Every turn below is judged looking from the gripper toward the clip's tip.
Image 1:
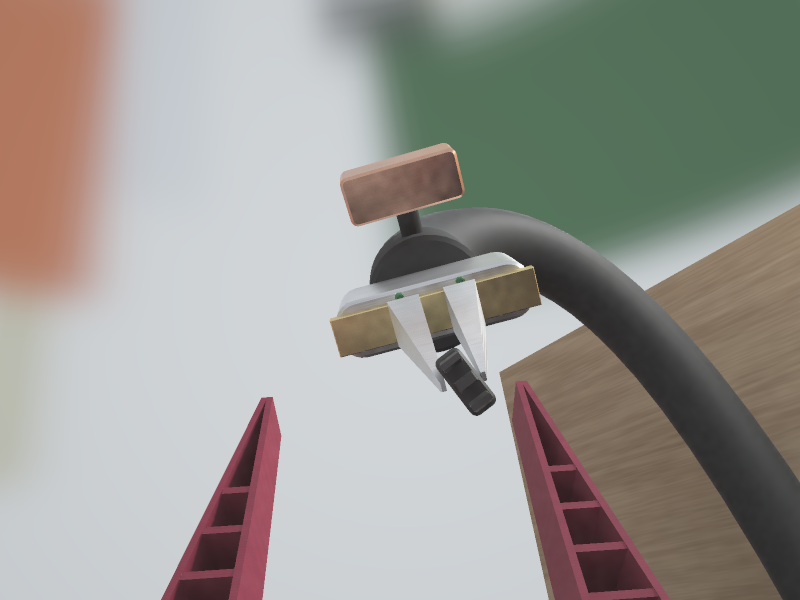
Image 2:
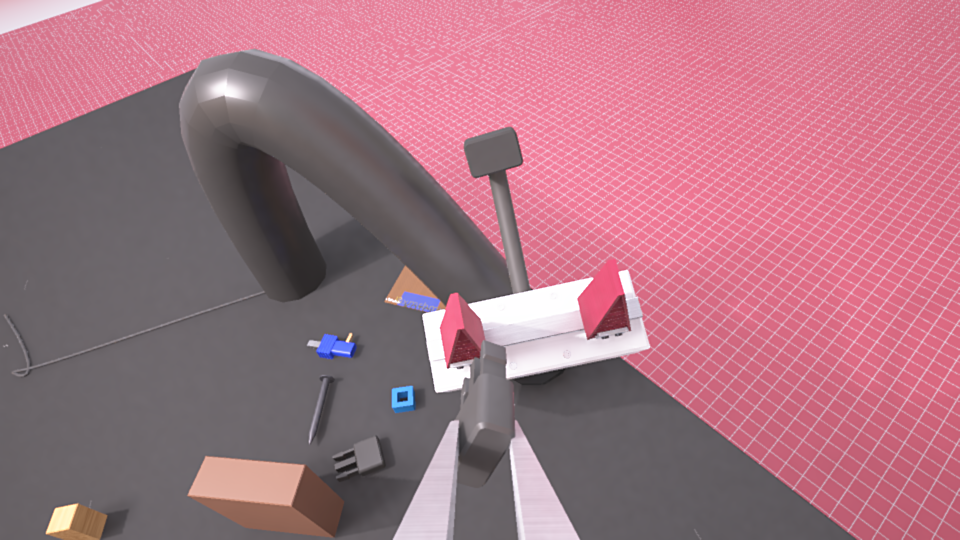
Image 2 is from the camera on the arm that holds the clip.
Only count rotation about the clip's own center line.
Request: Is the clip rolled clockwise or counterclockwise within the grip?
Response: clockwise
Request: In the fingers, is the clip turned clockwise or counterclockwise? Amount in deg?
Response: clockwise, 22.6°
